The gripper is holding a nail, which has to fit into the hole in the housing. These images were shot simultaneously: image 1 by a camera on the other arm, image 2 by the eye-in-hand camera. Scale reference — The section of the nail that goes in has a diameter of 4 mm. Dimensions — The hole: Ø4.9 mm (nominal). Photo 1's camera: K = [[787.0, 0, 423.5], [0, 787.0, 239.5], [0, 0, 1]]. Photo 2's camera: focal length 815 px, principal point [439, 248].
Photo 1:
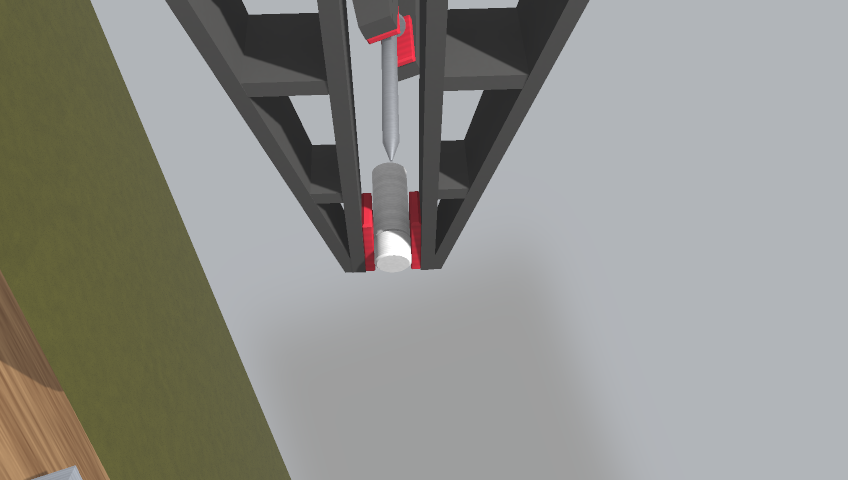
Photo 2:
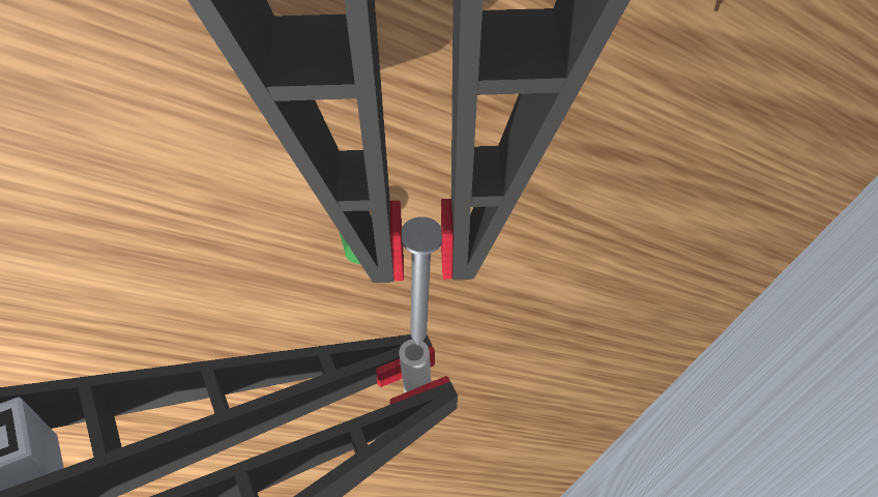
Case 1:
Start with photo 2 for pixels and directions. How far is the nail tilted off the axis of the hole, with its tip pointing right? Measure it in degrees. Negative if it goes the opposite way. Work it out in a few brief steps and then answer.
Tip at [418, 344]
30 mm back along its center line: [420, 282]
If it were straight, that would be at [412, 282]
The difference has a component of 7.9 px right
At about 4.48 px/mm, that's 7.9 / 4.48 = 1.8 mm
Its tail end leans asin(1.8 / 30) = 3° that way, so its tip points left
So: -3
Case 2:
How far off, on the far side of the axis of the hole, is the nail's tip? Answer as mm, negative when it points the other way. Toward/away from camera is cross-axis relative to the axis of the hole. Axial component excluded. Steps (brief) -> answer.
Photo 2: tip at [418, 344], hole at [414, 352]
Photo 1: tip at [391, 160], hole at [389, 173]
Let g be the gap along the axis, d the offset away from photo 2's camera, and s the offset to the right in photo 2
s ≈ 1.3 mm
In photo 2 it looks 1.9 mm out along the axis: 0.45 g + 0.89 d - 0.01 s = 1.9
In photo 1 it looks 2.9 mm out along the axis: 0.79 g - 0.19 d - 0.58 s = 2.9
Solving: g = 4.6 mm, d = -0.2 mm
So: -0.2
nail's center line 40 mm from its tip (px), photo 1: [389, 45]
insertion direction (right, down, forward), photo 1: [0.06, 0.84, -0.54]
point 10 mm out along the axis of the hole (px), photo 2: [412, 334]
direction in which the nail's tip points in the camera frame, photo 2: [-0.04, 0.56, 0.83]
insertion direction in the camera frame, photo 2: [0.02, 0.56, 0.83]
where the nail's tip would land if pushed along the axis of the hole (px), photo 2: [419, 352]
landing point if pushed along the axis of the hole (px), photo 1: [391, 176]
